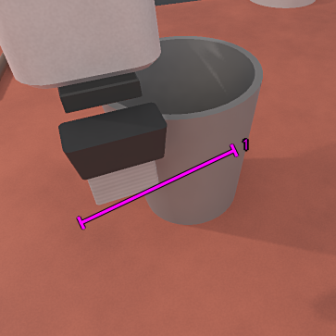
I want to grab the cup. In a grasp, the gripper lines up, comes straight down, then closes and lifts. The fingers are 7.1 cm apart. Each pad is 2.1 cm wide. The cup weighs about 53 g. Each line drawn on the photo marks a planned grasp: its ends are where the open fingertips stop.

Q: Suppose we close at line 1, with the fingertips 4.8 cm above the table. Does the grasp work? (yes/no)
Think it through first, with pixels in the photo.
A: Open fingertips: (81, 222) and (234, 150)
Way in: a finger hits the cup at (243, 101).
Answer: no
